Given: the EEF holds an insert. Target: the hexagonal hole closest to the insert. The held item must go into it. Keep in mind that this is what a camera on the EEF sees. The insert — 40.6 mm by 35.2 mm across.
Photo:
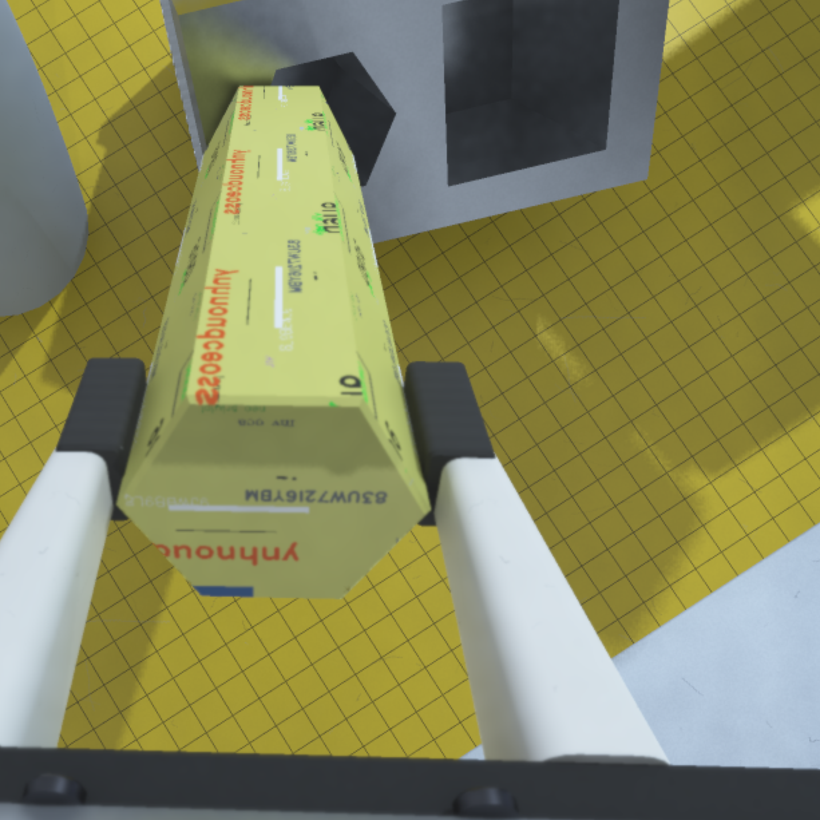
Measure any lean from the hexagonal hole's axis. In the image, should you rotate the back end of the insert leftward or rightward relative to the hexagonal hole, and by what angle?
Rightward, 10°
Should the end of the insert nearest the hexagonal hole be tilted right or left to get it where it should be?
left
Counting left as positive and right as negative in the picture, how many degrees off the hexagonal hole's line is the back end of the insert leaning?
10°
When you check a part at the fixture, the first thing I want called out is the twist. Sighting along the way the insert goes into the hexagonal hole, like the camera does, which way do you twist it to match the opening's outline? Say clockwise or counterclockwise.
counterclockwise
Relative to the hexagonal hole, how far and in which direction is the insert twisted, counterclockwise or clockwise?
It's twisted 10° clockwise.
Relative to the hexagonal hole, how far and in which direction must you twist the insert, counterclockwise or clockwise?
Twist it 10° counterclockwise.
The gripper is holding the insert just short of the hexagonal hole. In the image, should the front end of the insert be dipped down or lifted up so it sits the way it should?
down
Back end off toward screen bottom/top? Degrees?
Toward screen bottom, 3°
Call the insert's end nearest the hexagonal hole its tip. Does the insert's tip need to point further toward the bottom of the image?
Yes
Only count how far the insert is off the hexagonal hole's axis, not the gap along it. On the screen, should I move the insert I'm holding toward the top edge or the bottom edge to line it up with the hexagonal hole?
top
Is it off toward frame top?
No
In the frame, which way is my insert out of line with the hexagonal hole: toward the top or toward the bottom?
bottom
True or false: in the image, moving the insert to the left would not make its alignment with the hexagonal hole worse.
False
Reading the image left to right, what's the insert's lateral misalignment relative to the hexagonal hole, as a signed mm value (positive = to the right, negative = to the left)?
-13.2 mm
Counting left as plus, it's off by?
13.2 mm
